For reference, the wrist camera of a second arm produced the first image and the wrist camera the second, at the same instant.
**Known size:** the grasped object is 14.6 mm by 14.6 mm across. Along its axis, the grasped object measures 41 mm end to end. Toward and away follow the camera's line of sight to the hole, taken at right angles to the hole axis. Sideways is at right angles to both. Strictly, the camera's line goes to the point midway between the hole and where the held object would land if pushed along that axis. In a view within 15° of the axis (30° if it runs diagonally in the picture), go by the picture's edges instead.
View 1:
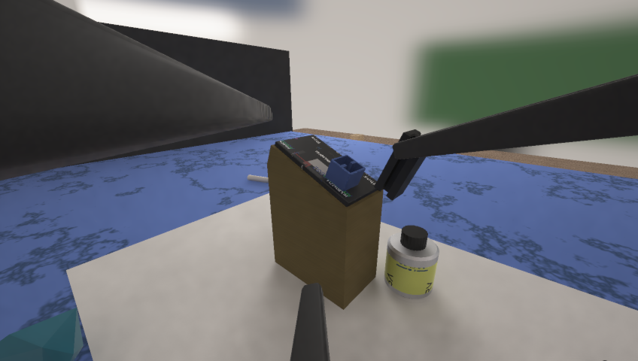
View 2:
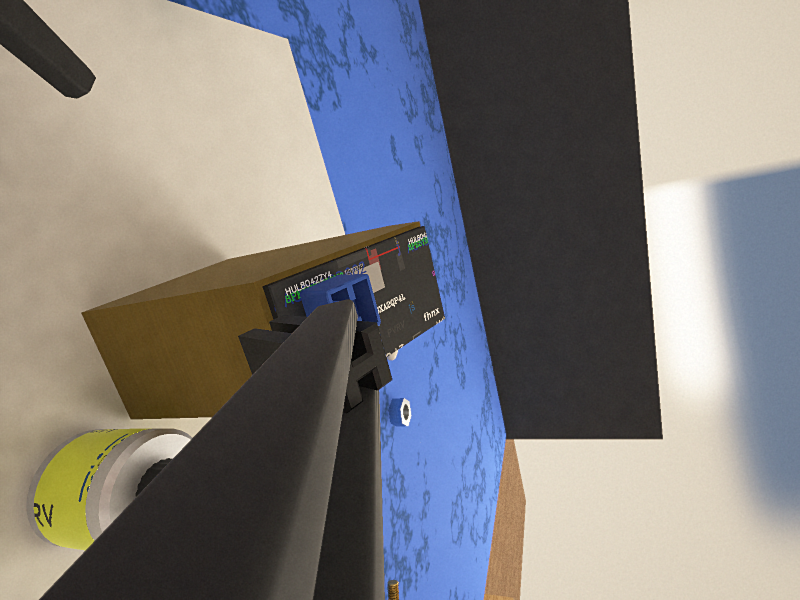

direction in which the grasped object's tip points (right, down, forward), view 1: [-0.28, 0.78, 0.56]
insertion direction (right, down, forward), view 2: [-0.72, -0.01, 0.69]
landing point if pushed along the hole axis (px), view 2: (264, 347)

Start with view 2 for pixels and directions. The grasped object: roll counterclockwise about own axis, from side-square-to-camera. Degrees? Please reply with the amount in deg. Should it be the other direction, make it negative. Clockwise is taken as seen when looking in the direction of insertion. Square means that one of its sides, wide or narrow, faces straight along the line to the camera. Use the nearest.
35.5
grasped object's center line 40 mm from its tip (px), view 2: (361, 366)
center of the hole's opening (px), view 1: (348, 163)
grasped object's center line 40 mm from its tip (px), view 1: (419, 137)
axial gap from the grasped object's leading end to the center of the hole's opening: 2.4 mm
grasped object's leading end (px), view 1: (387, 191)
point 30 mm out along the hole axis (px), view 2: (421, 312)
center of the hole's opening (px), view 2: (355, 308)
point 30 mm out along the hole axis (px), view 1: (364, 127)
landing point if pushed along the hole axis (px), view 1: (386, 193)
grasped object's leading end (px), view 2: (268, 348)

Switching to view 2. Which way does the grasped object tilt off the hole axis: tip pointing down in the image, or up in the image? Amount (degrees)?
0.0°

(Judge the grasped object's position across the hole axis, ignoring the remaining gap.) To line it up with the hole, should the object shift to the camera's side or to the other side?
the other side

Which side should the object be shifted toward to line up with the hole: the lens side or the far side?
the far side

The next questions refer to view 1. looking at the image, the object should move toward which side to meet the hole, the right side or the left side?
the left side

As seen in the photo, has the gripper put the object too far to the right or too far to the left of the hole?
It has put it too far to the right.
